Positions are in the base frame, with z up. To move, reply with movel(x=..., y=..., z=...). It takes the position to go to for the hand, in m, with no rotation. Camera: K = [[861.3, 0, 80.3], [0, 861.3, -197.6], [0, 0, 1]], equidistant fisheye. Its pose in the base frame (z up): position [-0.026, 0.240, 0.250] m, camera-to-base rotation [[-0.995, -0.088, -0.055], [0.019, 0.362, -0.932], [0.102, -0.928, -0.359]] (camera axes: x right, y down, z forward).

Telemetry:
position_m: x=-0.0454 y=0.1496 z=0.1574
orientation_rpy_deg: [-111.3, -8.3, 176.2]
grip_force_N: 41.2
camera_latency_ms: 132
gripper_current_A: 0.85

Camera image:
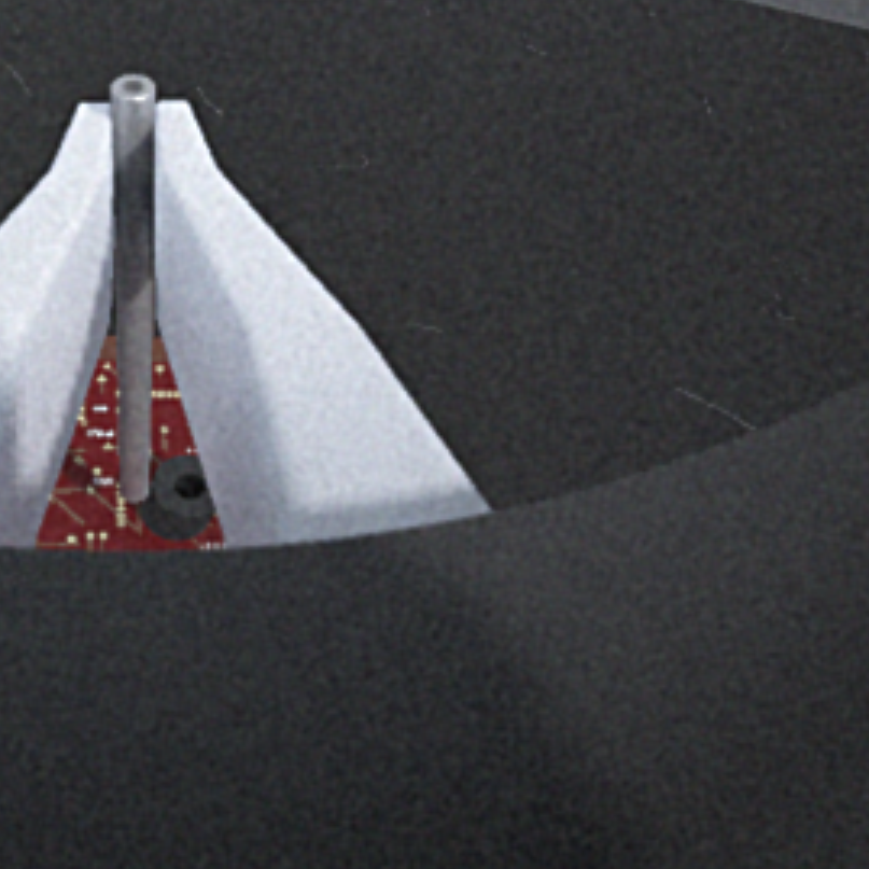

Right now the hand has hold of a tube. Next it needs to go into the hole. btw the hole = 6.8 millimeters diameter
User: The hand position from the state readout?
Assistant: x=-0.0454 y=0.1496 z=0.1574

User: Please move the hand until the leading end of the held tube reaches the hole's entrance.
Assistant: movel(x=-0.0583, y=0.1470, z=0.1539)

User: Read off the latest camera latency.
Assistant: 132 ms
